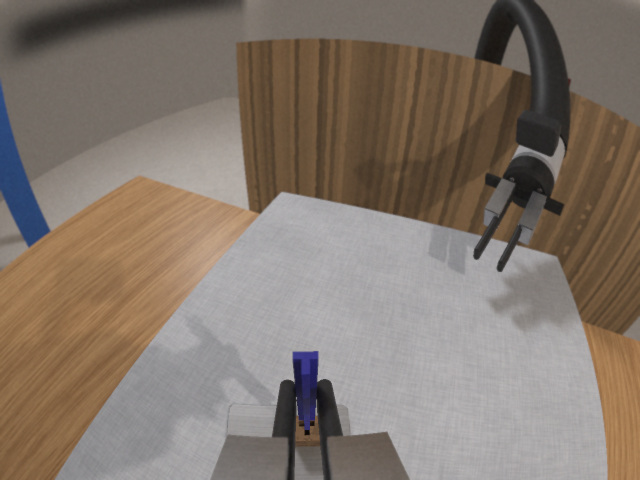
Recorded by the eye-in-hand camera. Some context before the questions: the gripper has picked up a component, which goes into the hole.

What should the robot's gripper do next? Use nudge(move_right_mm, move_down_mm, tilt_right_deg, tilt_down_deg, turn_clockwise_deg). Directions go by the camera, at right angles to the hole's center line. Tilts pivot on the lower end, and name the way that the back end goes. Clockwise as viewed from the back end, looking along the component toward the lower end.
nudge(-0.1, -0.1, 0, 0, 0)
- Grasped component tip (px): (307, 422)
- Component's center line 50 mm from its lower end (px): (306, 390)
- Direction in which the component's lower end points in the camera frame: [-0.03, 0.79, 0.61]
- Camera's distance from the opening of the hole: 17.9 cm
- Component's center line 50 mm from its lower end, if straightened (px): (306, 390)
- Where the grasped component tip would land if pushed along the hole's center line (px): (307, 428)
